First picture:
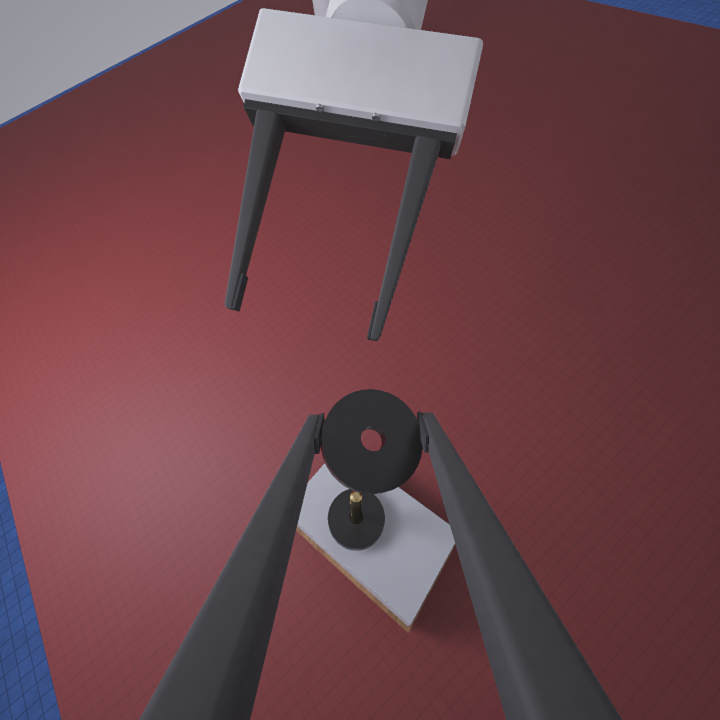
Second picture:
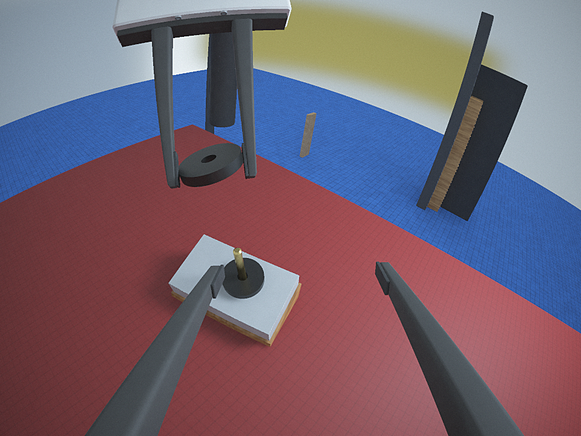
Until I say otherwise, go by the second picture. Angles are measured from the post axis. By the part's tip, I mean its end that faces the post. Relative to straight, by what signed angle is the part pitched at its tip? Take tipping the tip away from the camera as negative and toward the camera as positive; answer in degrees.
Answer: +17°

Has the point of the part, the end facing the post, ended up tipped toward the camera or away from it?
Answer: Toward the camera

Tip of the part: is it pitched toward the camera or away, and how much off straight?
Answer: Toward, 17°

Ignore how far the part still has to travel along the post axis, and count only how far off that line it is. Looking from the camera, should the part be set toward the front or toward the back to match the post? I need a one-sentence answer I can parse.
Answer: It should be set toward the front.

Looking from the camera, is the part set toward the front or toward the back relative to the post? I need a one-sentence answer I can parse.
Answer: It is set toward the back.

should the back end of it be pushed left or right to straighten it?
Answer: right

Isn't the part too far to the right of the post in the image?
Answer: No

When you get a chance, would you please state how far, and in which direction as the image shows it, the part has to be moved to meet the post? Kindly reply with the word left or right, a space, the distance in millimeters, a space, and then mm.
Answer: right 5.7 mm

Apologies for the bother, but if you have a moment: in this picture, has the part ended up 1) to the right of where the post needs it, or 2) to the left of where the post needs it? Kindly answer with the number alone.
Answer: 2
